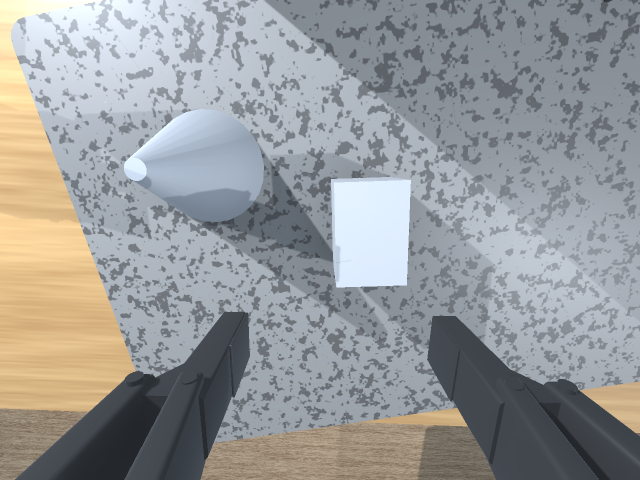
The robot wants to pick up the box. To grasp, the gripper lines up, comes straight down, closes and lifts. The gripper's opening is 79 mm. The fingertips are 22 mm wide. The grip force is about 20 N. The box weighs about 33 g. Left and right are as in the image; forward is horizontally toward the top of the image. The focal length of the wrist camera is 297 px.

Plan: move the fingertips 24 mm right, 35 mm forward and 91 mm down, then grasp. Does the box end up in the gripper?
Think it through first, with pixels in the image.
Open fingertips: (309, 219) and (421, 221)
Their height above the table: 10 mm
Way in: clear.
The fingers overlap it by 38 mm from their tips.
Width at the pads: 43 mm
Once gripped, the pads press on it head-on.
Weight: about 33 g
Center of mass: (365, 227), 2 mm horizontally from the middle of where it's gripped
The pads can hold that.
Answer: Yes

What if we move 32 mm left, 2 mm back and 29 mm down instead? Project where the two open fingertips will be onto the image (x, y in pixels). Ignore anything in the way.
(202, 307) and (349, 310)

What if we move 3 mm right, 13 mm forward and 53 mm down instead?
(273, 267) and (405, 269)
